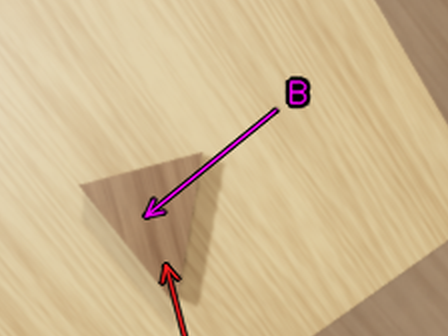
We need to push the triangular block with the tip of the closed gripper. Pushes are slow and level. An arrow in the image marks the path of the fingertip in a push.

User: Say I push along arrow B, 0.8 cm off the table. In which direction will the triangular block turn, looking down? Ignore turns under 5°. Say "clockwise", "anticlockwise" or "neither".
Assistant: anticlockwise
